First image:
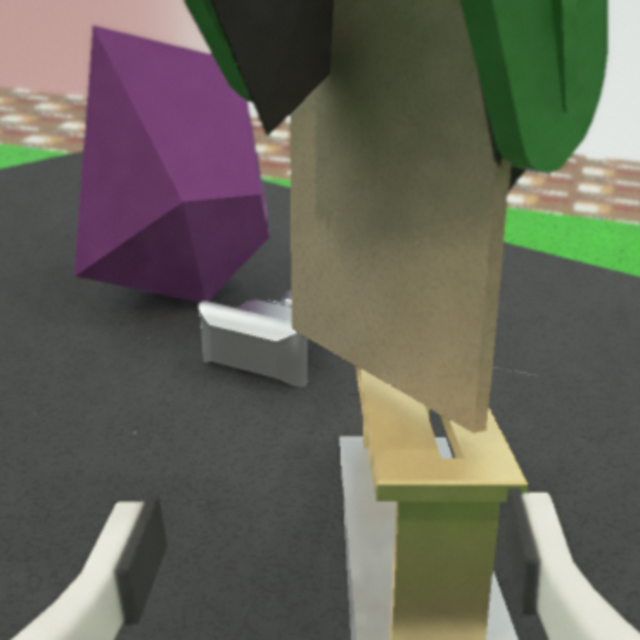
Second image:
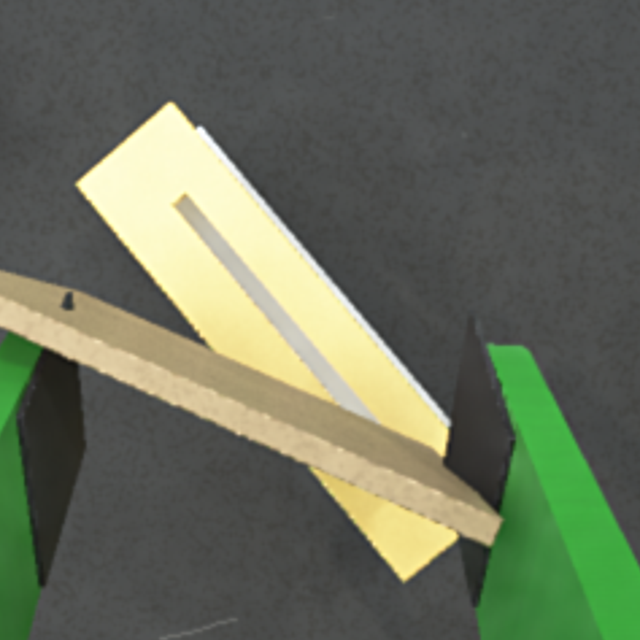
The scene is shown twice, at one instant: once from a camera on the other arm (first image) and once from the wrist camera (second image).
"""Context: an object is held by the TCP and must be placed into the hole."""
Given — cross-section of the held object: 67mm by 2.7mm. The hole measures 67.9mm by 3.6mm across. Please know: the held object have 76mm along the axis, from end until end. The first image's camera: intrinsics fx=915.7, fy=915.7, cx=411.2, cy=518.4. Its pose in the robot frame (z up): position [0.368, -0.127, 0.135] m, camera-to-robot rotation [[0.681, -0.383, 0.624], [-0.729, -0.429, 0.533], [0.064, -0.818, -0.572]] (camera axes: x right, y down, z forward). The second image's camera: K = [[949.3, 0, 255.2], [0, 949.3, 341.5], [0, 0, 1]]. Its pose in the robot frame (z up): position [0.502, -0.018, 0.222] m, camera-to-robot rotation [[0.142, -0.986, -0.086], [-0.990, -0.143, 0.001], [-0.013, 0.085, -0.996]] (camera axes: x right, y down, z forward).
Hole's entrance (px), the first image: (427,388)
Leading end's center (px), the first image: (375,373)
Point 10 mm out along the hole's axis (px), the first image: (431,336)
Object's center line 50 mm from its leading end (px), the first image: (385,81)
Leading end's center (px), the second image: (251,375)
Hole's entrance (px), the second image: (300,344)
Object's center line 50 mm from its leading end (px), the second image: (205,380)
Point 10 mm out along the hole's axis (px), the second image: (297,342)
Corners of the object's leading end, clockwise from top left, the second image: (82,292), (433,447), (426,461), (76,306)
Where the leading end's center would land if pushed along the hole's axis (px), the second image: (252,375)
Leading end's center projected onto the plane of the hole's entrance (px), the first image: (375,385)

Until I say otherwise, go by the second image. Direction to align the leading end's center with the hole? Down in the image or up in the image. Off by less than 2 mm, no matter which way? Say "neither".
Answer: Up

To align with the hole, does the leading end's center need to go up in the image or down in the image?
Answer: Up

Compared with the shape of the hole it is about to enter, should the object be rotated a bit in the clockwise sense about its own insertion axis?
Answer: Yes

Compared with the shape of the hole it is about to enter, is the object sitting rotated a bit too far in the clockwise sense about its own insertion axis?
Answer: No

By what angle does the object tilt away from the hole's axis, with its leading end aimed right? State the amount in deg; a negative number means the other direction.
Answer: 0

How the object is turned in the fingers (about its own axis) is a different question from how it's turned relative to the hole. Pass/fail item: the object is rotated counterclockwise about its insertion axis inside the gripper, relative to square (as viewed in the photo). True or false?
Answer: False

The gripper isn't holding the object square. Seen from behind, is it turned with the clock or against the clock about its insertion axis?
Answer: It's turned with the clock.

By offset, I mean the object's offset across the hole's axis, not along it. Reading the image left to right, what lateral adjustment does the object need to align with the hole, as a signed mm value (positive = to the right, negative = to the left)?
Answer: +8.4 mm

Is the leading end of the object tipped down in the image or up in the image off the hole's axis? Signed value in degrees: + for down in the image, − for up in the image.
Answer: 0
